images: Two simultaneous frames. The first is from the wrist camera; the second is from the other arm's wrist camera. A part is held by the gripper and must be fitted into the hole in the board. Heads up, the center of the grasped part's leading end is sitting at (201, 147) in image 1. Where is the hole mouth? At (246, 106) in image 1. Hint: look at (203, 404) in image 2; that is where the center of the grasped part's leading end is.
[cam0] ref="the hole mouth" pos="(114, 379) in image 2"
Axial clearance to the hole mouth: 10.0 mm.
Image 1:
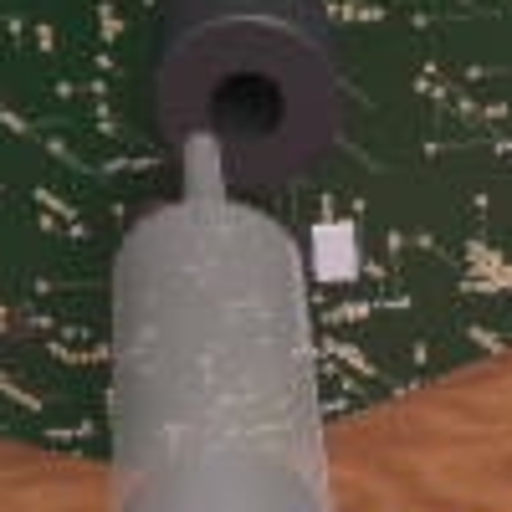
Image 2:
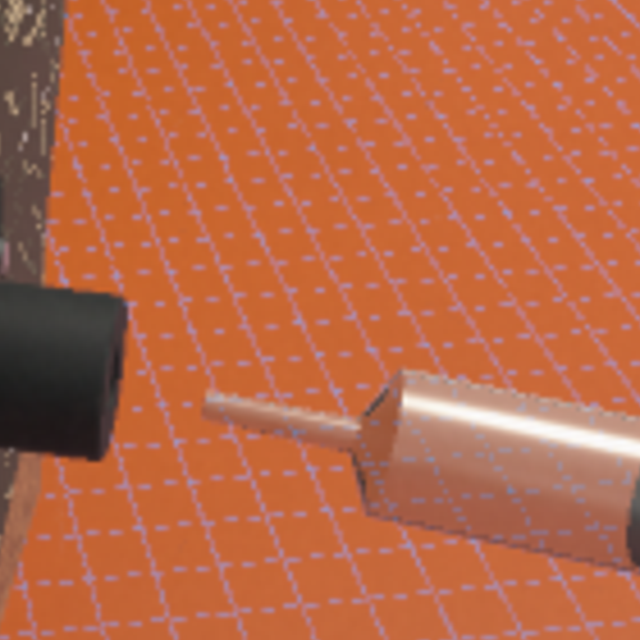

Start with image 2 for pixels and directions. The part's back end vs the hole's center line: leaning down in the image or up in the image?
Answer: Down
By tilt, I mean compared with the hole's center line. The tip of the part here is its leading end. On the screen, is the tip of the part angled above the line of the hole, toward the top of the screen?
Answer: Yes
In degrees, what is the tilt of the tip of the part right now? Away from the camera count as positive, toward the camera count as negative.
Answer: -4.5°
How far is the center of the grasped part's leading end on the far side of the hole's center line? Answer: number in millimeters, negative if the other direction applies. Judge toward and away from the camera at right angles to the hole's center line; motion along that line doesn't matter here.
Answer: -4.2
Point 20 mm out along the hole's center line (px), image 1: (252, 214)
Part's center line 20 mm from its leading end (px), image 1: (209, 288)
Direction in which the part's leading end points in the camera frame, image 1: [-0.10, -0.73, 0.68]
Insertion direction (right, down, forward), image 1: [-0.08, -0.65, 0.76]
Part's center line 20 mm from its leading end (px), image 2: (396, 445)
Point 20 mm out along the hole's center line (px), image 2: (303, 403)
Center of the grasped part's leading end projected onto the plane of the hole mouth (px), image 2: (108, 392)
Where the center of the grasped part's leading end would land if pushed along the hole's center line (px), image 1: (201, 97)
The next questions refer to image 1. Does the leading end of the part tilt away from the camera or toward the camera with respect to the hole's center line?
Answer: Toward
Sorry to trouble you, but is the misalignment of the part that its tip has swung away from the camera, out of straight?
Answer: No
